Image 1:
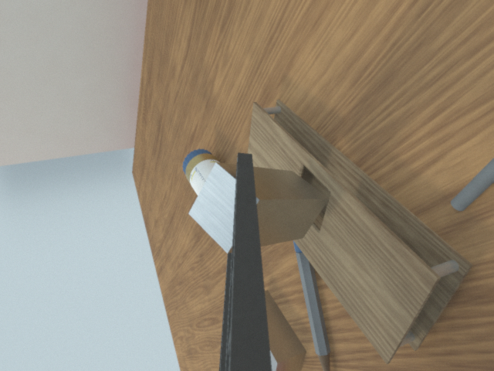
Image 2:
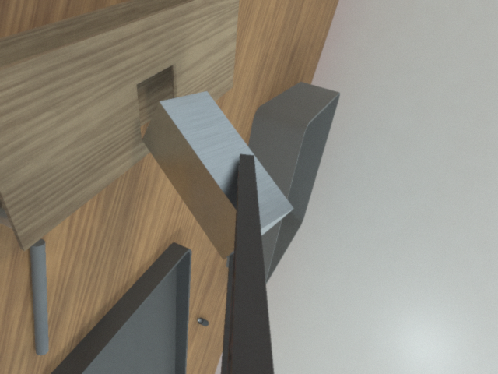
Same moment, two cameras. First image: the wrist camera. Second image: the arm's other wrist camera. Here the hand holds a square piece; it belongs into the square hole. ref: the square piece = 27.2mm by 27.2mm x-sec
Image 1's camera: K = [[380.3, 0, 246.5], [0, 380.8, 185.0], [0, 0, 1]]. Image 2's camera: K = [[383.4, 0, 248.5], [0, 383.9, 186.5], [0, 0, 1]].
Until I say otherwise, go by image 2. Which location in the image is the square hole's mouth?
[159, 102]
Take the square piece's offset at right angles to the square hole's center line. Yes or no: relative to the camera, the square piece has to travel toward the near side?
No
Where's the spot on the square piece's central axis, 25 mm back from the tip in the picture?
[203, 157]
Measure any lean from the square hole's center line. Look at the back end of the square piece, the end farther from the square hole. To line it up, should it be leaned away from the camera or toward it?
Away
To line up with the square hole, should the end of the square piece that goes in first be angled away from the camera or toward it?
toward
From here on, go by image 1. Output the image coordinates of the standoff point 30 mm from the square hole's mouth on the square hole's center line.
[265, 208]
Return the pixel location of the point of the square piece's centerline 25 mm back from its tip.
[274, 205]
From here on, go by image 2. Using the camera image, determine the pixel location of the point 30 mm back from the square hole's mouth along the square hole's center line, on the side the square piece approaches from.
[213, 120]
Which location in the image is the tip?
[174, 115]
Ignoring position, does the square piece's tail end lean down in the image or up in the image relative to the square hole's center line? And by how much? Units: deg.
33.2 degrees down
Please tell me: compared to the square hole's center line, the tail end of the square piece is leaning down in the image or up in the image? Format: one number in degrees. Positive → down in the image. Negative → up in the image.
33.2
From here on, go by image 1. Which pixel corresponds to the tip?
[297, 204]
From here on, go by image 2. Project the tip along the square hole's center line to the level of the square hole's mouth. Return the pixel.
[154, 108]
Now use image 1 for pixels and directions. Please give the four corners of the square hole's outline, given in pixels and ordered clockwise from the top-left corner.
[301, 164], [329, 192], [318, 231], [293, 202]
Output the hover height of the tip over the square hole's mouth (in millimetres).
11.4
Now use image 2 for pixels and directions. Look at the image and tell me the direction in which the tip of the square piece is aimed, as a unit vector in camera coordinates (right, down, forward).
[-0.58, -0.80, 0.18]
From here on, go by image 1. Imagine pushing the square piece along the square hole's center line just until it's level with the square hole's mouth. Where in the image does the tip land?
[314, 200]
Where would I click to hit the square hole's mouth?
[310, 197]
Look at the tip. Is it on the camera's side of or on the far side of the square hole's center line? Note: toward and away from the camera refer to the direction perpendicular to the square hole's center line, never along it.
camera's side
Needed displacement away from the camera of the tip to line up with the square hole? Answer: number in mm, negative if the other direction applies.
3.9
